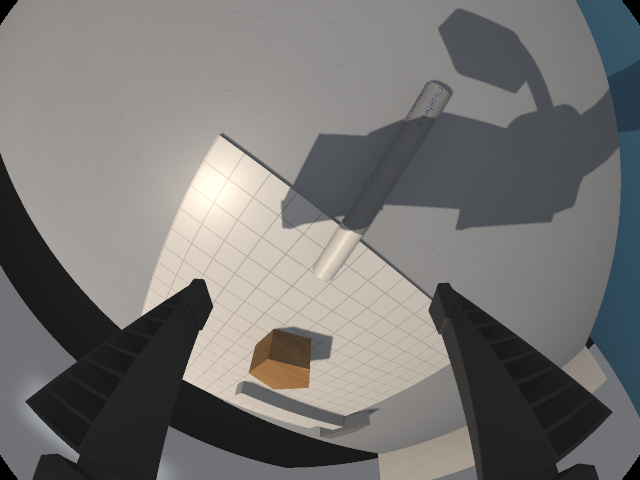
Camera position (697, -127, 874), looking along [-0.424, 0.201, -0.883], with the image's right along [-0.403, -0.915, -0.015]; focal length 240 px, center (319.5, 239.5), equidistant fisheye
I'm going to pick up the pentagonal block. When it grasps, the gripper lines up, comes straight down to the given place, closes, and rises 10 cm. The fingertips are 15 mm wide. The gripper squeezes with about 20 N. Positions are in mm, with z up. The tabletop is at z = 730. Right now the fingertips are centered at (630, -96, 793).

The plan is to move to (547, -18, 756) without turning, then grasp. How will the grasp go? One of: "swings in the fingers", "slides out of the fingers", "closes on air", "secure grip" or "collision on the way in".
secure grip
